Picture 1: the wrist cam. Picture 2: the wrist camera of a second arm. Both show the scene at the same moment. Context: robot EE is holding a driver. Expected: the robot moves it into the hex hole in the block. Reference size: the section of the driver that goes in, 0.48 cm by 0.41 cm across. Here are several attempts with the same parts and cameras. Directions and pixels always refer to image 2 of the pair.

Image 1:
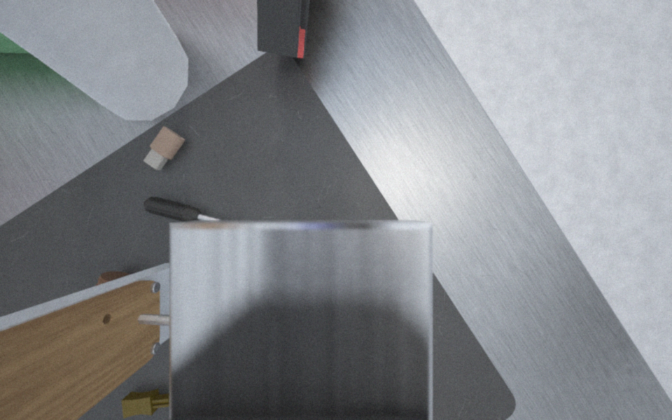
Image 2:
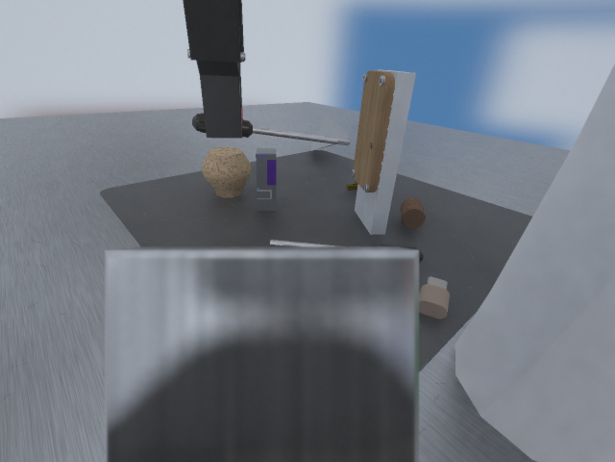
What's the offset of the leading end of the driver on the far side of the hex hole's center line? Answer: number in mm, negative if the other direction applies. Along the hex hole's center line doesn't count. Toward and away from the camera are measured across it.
-1.9
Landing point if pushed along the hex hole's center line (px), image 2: [372, 143]

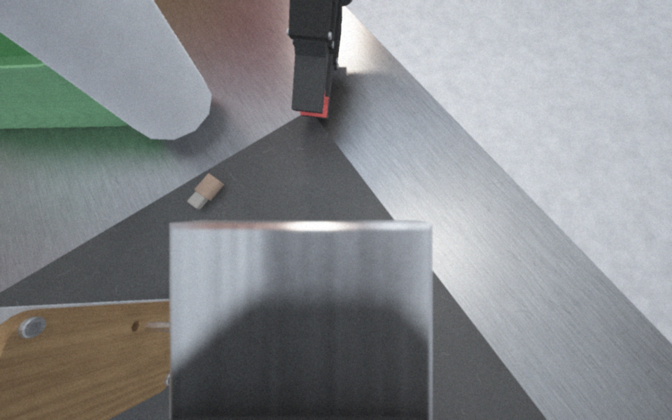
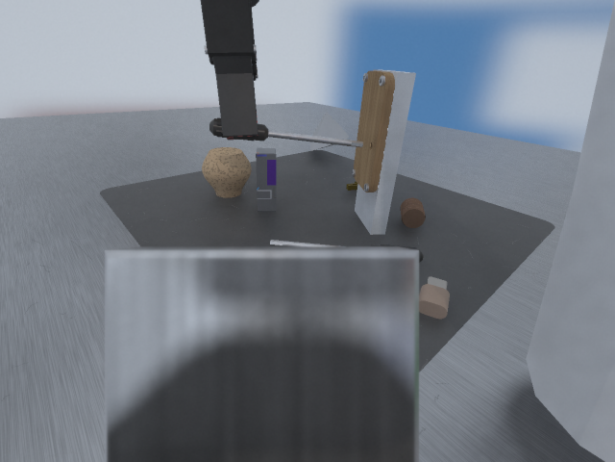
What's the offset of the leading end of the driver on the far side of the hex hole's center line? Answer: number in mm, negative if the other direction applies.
-0.3
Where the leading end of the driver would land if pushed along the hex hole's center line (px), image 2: [371, 144]

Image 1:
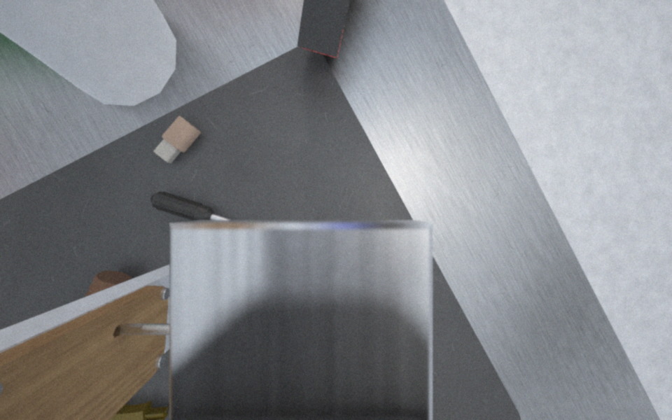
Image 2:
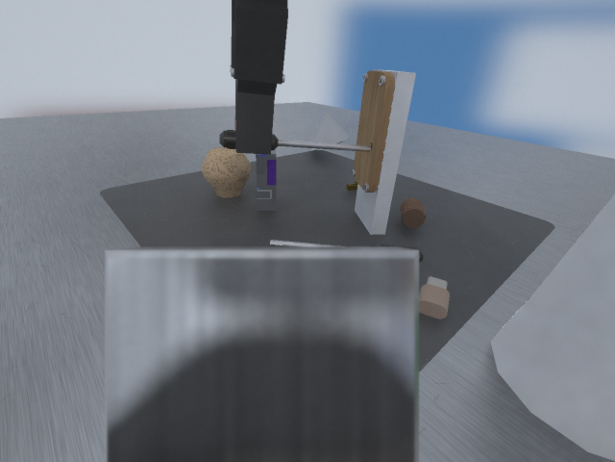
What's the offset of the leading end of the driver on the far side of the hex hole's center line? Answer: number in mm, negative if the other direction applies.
0.4
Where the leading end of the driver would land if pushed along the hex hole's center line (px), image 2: [370, 148]

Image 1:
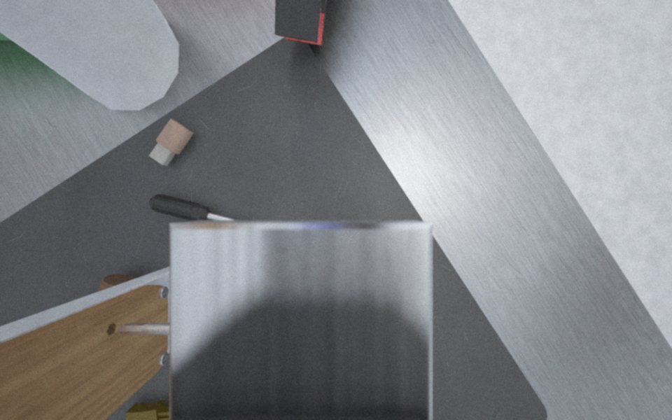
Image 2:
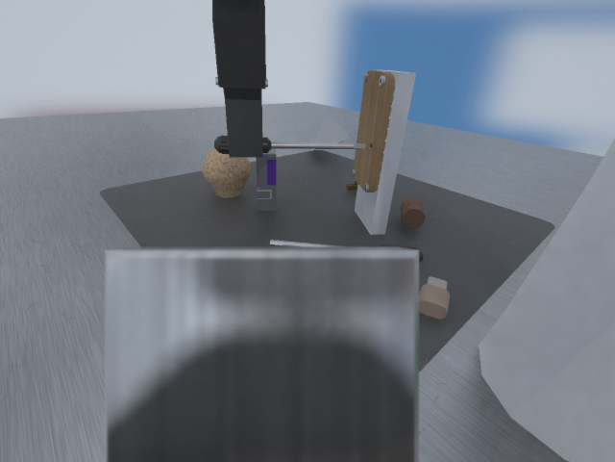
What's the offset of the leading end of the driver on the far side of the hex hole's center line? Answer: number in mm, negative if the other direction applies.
0.0
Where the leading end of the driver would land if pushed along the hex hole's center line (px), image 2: [371, 146]
